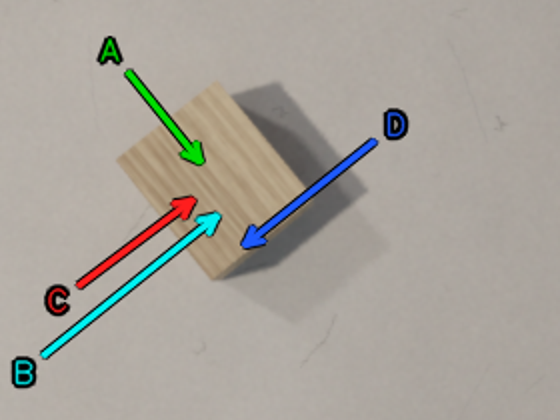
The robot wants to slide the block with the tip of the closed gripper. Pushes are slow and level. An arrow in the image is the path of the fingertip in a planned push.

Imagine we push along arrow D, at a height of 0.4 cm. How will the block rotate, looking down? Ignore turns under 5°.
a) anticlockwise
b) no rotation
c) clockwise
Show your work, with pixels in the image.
The push goes from (373, 141) to (245, 244).
In the image, it goes mostly left.
The center of mass is at (218, 183).
The push's line passes below the center of mass.
Pushing left, below the center of mass, turns it clockwise.
Answer: c
